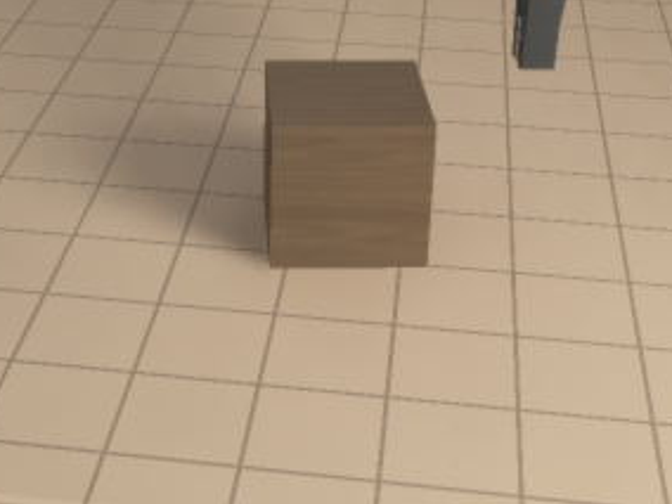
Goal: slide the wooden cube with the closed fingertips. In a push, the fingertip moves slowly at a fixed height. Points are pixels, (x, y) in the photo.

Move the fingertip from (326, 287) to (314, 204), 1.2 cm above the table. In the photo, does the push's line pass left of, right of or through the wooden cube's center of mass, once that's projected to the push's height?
Left of it

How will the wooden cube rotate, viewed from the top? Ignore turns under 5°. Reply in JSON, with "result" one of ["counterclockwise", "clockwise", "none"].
{"result": "clockwise"}
